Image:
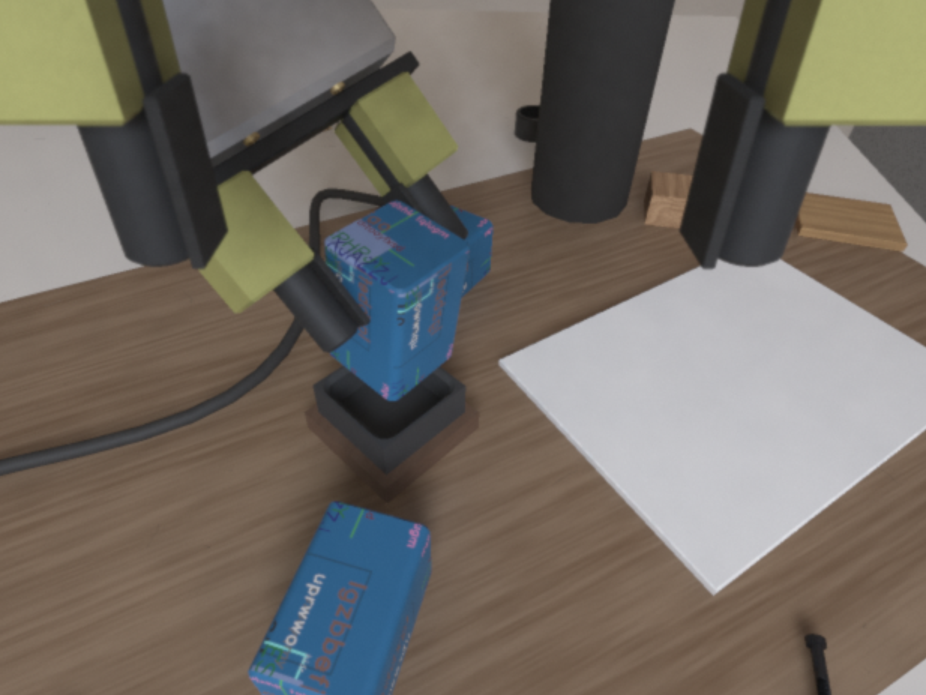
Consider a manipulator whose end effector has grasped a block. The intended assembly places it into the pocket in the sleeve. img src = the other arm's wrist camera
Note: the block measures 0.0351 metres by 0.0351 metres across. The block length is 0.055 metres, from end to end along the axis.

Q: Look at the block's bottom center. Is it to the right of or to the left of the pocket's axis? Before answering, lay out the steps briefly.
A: Bottom at (391, 353), pocket at (389, 385)
Gap along the axis ≈ 16.5 mm
Pushed straight in, it lands at (393, 382)
Its miss has a component of 5.0 px right
Scale that way ≈ 2.5 px/mm
Offset = 5.0 / 2.5 = 2.0 mm
Final answer: Right

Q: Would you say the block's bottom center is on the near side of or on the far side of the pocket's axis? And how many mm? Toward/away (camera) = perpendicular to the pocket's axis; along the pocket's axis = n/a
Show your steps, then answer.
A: Bottom at (391, 353), pocket at (389, 385)
Gap along the axis ≈ 16.5 mm
Pushed straight in, it lands at (393, 382)
Its miss has a component of 2.8 px to the far side
Scale that way ≈ 1.86 px/mm
Offset = 2.8 / 1.86 = 1.5 mm
Final answer: 1.5 mm to the far side

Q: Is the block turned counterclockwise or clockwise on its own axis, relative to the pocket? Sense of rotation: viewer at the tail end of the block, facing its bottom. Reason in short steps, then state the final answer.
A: Across its bottom, its midline runs from (361, 330) to (423, 377)
Matched to the pocket, that would run from (363, 329) to (420, 379)
So it's rolled about 5° counterclockwise
Final answer: Counterclockwise

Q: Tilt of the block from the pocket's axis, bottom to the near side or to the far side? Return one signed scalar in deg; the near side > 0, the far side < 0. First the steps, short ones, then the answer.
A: If it were straight, the block would be seen about 44° from end-on
It's seen about 41° from end-on
Its tail end leans 44 - 41 = 3° to the near side, so its bottom points to the far side
Final answer: -3

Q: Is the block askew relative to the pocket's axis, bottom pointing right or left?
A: Left
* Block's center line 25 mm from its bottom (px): (394, 307)
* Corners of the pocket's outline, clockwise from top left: (323, 385), (393, 339), (454, 385), (384, 438)
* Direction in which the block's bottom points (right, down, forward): [-0.12, 0.68, 0.73]
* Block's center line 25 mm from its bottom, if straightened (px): (387, 304)
